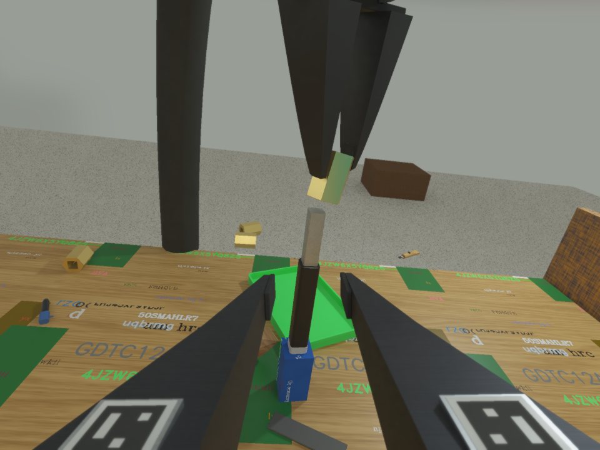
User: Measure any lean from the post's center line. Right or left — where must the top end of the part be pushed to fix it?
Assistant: It must be pushed to the left.
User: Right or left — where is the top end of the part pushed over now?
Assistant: It is pushed over to the right.
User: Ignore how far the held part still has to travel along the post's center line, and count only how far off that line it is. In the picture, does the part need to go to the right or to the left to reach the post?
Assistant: It needs to go to the left.
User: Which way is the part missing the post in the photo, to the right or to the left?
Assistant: It's missing it to the right.
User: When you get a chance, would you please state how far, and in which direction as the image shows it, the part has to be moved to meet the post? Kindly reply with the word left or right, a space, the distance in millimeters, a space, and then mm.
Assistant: left 4 mm
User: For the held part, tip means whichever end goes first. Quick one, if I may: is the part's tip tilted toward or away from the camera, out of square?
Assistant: Toward
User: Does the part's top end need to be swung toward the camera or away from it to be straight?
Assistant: The top end needs to be swung toward the camera.
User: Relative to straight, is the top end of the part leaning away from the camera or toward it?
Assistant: It leans 12 degrees away from the camera.
